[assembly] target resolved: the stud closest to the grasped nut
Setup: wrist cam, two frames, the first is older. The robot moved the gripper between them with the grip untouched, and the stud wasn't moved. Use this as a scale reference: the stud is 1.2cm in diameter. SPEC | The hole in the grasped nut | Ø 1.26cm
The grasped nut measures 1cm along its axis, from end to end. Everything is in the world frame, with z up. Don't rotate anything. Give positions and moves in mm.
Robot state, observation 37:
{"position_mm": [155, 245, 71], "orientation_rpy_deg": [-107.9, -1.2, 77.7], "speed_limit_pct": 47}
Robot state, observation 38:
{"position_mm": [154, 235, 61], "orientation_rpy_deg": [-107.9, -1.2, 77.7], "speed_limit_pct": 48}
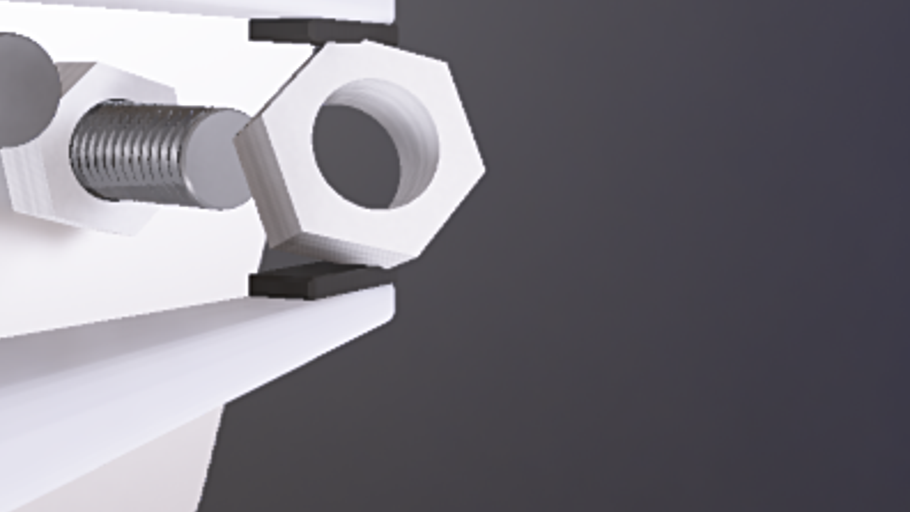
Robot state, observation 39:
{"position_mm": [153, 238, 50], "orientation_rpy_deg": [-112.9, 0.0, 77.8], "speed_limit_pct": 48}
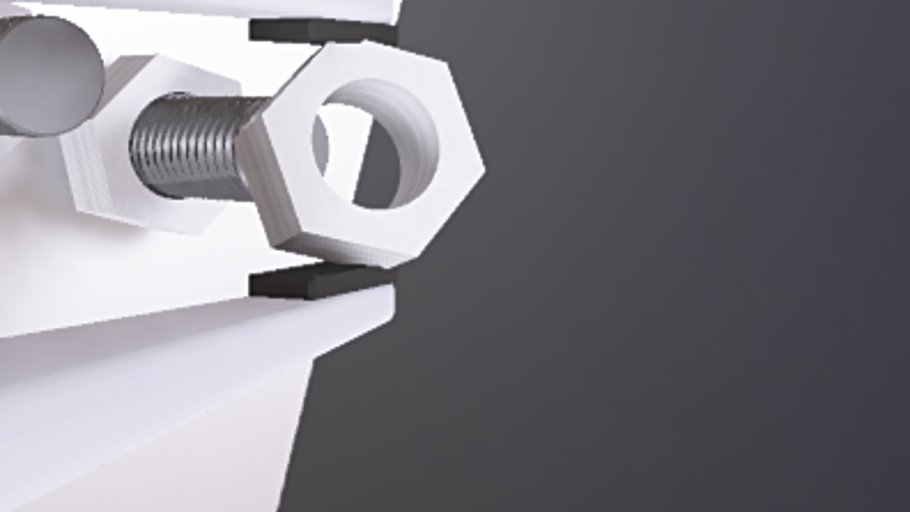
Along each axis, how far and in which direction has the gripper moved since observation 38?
[-1, 3, -11]
